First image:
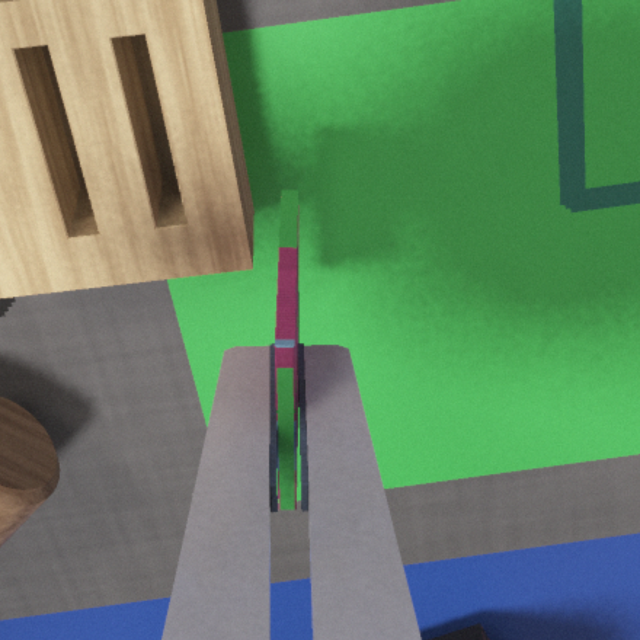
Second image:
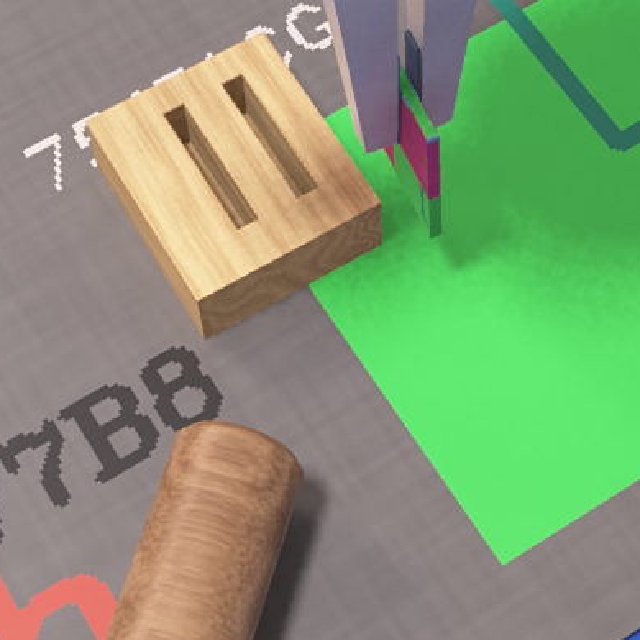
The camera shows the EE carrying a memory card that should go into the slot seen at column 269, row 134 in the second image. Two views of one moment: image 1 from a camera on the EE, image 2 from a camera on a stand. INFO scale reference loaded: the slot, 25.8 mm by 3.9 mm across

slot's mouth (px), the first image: x=150, y=136
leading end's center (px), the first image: x=291, y=269
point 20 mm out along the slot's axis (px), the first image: x=137, y=224
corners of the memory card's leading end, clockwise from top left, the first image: x=281, y=188, x=298, y=189, x=299, y=342, x=284, y=342
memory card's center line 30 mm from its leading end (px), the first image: x=286, y=421
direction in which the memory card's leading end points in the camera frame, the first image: [-0.05, -0.61, 0.79]
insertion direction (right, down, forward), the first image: [-0.08, -0.61, 0.79]
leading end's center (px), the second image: x=405, y=177
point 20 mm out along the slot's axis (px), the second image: x=262, y=70
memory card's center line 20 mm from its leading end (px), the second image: x=401, y=115
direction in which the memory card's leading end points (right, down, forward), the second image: [0.05, 0.51, 0.86]
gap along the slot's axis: 2.3 mm
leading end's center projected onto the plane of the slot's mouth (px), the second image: x=405, y=184
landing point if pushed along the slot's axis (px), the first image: x=290, y=259
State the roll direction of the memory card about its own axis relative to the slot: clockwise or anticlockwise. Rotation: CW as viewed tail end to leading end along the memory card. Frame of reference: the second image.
clockwise
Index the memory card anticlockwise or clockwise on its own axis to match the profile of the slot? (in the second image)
anticlockwise
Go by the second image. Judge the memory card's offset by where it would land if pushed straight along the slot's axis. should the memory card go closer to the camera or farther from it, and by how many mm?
farther from the camera, 11.0 mm
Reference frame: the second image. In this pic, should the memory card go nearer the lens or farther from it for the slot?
Farther
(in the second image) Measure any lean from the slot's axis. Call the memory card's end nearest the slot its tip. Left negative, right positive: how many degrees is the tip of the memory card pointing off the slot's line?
2°
